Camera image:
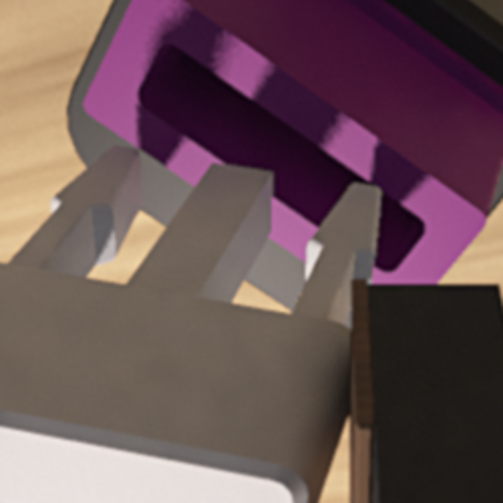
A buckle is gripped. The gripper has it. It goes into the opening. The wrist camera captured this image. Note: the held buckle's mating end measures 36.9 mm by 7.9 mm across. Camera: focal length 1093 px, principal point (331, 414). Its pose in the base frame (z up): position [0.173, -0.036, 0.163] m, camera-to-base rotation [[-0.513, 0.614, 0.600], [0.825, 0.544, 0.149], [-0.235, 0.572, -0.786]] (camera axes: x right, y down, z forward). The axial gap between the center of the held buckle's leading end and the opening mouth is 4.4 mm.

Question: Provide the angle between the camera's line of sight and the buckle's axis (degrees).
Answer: 32

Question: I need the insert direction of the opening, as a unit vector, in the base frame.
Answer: [0.00, 0.00, -1.00]

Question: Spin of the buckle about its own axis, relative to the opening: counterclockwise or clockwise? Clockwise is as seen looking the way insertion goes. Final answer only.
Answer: counterclockwise

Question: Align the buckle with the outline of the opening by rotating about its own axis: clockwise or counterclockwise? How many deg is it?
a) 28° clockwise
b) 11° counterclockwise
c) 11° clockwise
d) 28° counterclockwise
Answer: a

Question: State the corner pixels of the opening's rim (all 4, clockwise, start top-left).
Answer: (164, 37), (431, 225), (390, 278), (132, 100)

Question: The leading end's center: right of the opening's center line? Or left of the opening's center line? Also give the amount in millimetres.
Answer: 3.7 mm left

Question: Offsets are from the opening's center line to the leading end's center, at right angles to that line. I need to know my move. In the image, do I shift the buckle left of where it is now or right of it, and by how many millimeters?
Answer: Right of it, 3.7 mm

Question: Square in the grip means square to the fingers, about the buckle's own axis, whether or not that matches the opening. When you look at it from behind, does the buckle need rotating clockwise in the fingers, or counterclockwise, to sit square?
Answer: counterclockwise

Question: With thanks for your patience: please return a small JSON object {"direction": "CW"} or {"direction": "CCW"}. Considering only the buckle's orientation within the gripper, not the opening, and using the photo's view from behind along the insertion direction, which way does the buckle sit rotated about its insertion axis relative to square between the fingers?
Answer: {"direction": "CW"}

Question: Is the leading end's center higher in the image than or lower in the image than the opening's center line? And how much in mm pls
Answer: 2.7 mm lower

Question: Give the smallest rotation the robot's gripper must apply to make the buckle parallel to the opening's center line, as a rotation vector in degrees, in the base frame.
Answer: [2, -1, 0]

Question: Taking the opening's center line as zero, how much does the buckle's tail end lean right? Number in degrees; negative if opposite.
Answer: 1

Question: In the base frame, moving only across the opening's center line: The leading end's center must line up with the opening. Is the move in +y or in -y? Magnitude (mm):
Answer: 1.7 mm +y

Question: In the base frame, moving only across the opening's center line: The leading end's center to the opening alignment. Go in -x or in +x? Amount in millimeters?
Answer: 4.3 mm -x

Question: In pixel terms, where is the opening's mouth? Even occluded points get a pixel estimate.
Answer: (282, 162)

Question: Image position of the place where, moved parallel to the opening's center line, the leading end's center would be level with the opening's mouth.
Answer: (253, 181)

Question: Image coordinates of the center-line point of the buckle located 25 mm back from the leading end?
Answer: (174, 305)

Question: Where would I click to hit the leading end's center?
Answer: (243, 195)

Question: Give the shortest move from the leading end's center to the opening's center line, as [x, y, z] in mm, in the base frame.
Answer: [-4.3, 1.7, 0.0]

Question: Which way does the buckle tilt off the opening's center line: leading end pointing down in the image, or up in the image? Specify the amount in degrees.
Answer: 2° up

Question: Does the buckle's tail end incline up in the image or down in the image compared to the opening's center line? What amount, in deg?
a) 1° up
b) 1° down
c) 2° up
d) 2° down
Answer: d
